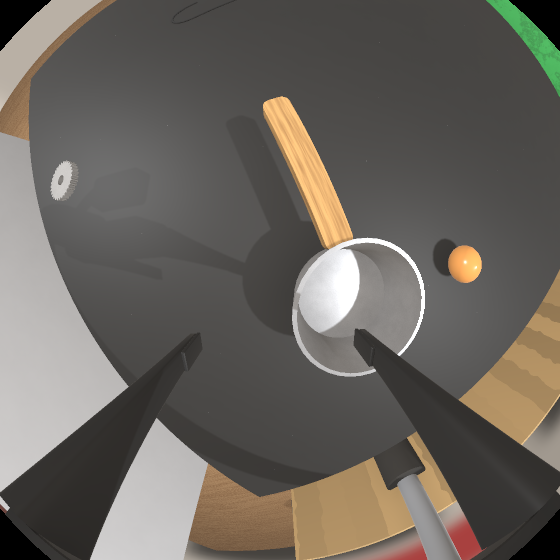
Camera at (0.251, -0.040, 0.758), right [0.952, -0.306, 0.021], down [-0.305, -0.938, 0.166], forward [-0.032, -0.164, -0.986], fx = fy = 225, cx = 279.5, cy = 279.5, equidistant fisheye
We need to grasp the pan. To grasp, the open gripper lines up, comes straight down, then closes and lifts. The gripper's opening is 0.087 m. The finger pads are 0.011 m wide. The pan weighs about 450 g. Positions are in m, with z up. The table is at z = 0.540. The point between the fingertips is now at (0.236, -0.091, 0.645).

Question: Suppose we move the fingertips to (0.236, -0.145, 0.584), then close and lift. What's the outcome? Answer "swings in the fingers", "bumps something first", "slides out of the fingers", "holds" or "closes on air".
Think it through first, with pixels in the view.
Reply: Open fingertips: (246, 364) and (342, 359)
Their height above the table: 0.044 m
Way in: a finger hits the pan at (350, 372).
Answer: bumps something first
